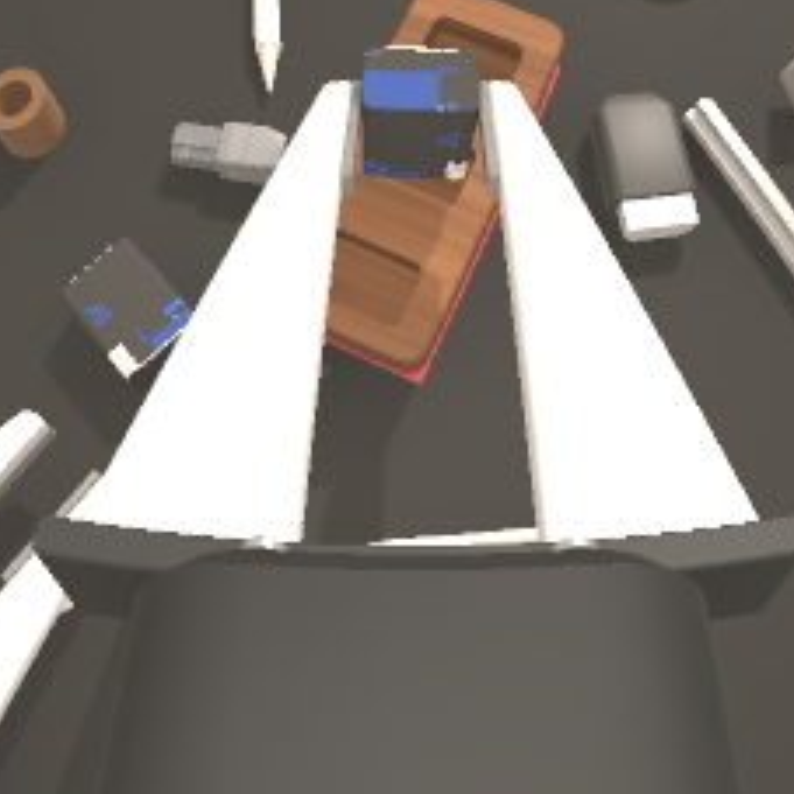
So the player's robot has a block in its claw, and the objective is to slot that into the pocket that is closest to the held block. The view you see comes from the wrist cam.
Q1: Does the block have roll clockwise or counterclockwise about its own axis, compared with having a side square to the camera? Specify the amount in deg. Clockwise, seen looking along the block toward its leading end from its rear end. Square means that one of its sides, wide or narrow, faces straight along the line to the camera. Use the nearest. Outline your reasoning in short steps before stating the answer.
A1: Across its leading end, its midline runs from (362, 148) to (465, 150)
Square to the camera, that would run from (363, 143) to (465, 154)
So it's rolled about 5° counterclockwise
=> counterclockwise, 5°
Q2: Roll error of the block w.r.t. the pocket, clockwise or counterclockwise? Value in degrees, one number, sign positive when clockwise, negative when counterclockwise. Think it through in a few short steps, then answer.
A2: Across its leading end, its midline runs from (362, 148) to (465, 150)
Matched to the pocket, that would run from (367, 130) to (461, 169)
So it's rolled about 24° counterclockwise
=> -24
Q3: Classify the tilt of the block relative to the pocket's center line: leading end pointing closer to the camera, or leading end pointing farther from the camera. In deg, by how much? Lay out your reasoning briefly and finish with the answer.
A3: If it were straight, the block would be seen about 23° from end-on
It's seen about 30° from end-on
Its rear end leans 30 - 23 = 7° farther from the camera, so its leading end points closer to the camera
=> closer, 7°
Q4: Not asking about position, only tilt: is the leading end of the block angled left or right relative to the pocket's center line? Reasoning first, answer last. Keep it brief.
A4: Leading end at (414, 149)
30 mm back along its center line: (421, 84)
If it were straight, that would be at (413, 98)
The difference has a component of 8.0 px right
At about 4.37 px/mm, that's 8.0 / 4.37 = 1.8 mm
Its rear end leans asin(1.8 / 30) = 3° that way, so its leading end points left
=> left
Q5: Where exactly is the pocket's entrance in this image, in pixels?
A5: (418, 160)
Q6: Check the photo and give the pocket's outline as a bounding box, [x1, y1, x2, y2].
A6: [357, 112, 480, 210]
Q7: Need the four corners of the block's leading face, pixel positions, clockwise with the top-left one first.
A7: (363, 119), (464, 122), (466, 180), (361, 177)
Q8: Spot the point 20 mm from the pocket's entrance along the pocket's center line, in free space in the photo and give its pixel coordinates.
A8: (418, 130)
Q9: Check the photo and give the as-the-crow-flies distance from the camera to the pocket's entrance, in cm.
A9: 22.4 cm
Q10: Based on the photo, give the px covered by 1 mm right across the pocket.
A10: 3.7
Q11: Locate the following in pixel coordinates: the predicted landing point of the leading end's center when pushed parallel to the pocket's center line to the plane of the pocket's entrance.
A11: (414, 162)
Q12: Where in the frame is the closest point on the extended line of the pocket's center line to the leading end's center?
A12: (418, 147)
